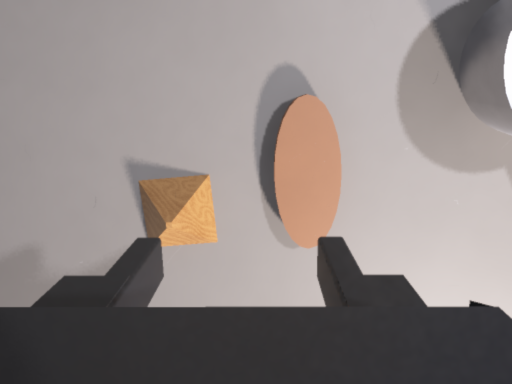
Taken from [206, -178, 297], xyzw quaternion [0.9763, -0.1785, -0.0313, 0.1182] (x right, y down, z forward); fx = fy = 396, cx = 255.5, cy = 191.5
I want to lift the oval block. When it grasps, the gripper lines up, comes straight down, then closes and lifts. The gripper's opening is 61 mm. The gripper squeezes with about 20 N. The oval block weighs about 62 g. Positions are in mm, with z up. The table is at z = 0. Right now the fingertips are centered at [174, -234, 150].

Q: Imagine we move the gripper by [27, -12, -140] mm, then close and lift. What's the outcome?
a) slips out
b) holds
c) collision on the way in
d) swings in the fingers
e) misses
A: c
